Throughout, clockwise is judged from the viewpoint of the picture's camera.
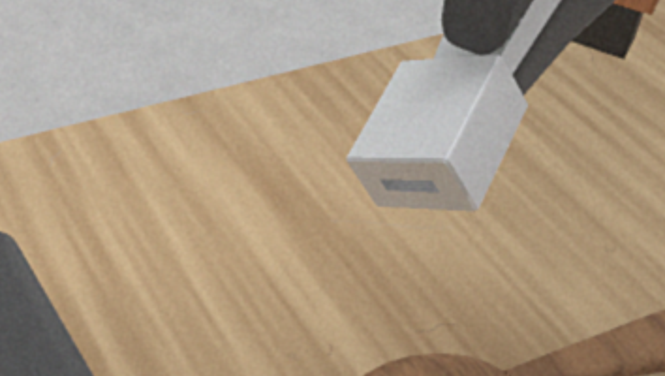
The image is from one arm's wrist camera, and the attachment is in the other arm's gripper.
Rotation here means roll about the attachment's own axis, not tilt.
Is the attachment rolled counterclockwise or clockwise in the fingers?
counterclockwise
